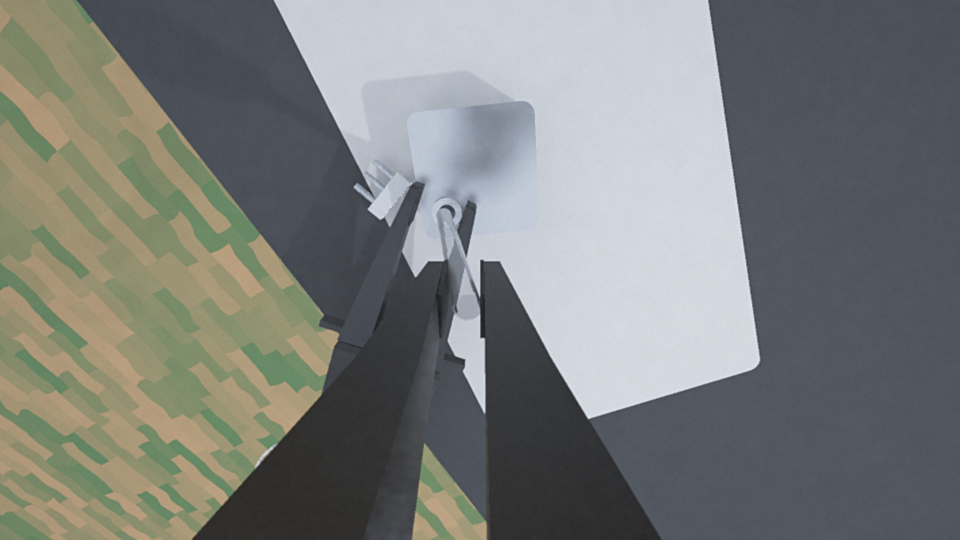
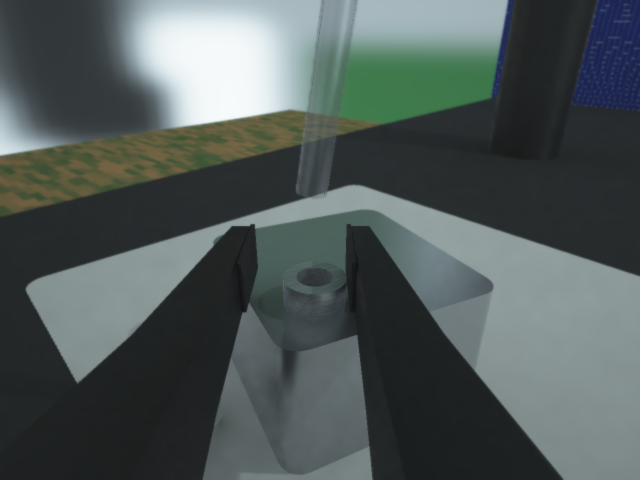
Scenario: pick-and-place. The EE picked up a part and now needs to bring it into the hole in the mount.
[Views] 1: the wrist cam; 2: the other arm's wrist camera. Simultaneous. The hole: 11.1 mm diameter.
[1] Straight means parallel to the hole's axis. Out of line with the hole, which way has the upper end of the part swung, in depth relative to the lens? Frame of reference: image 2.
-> Away from the lens
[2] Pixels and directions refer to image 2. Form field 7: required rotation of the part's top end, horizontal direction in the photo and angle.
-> Left, 8°
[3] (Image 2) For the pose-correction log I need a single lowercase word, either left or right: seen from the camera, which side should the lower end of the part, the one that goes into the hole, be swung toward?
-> right
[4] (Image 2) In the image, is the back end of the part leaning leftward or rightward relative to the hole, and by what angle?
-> Rightward, 8°
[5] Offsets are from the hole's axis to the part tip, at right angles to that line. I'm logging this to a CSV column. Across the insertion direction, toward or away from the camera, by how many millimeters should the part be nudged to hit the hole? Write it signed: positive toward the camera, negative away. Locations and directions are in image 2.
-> 4
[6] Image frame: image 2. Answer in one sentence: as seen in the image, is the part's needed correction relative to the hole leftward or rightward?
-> Its needed correction is rightward.
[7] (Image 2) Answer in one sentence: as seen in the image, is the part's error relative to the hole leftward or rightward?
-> Its error is leftward.
